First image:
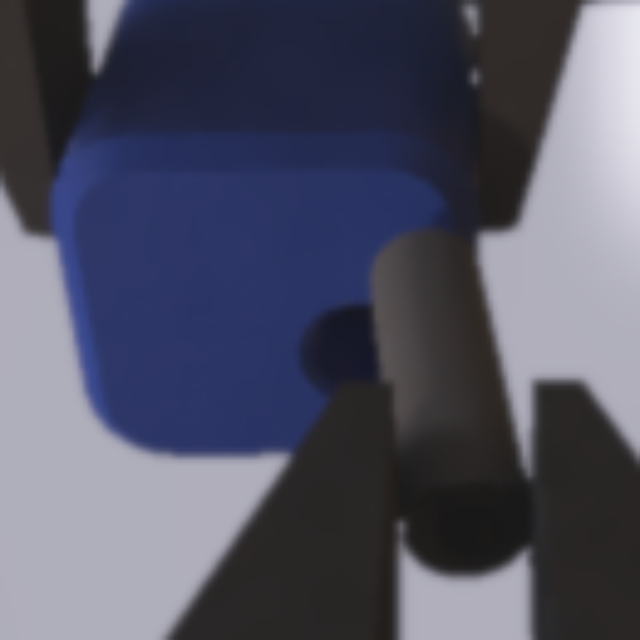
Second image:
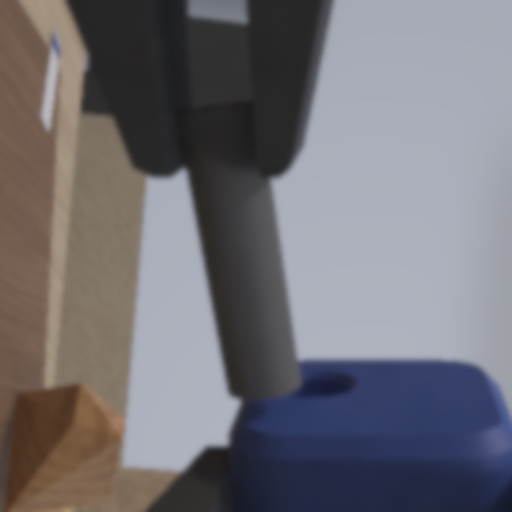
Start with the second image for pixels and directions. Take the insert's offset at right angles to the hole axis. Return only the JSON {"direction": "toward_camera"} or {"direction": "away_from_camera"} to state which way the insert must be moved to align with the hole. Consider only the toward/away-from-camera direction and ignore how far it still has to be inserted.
{"direction": "away_from_camera"}
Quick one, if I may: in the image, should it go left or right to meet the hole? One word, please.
right
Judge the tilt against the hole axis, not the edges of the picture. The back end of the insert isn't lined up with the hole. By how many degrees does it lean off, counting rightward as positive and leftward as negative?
-5.8°
